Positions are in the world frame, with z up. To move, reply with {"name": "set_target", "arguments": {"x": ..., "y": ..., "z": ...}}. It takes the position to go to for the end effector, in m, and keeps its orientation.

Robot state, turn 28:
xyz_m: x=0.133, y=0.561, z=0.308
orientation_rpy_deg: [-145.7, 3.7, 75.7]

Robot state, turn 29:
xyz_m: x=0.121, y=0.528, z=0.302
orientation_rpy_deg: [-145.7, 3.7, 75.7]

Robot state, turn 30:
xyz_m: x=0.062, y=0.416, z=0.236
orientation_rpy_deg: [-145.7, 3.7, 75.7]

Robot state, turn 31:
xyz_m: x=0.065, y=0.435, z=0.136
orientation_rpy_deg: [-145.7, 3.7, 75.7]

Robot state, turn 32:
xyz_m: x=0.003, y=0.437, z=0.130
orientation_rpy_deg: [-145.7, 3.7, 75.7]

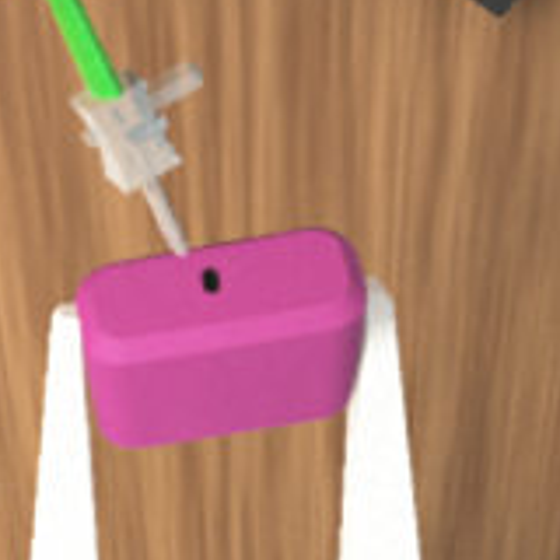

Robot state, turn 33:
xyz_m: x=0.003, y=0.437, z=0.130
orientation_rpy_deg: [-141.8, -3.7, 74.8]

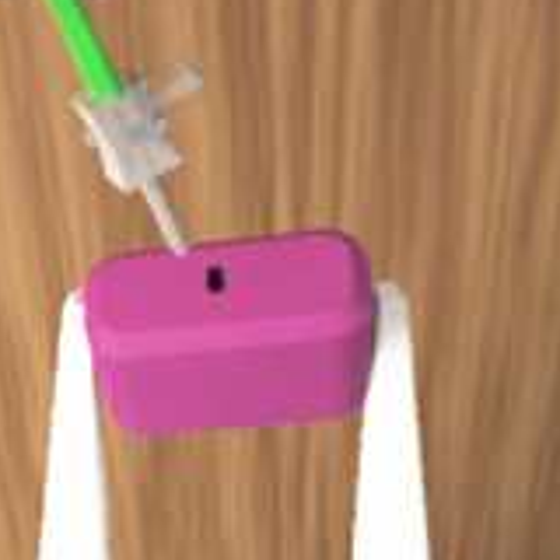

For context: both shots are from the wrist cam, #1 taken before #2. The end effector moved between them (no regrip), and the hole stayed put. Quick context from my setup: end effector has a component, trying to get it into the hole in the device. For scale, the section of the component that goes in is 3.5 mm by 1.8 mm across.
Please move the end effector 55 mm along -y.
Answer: {"name": "set_target", "arguments": {"x": 0.003, "y": 0.382, "z": 0.130}}
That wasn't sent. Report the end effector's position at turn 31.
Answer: x=0.065, y=0.435, z=0.136
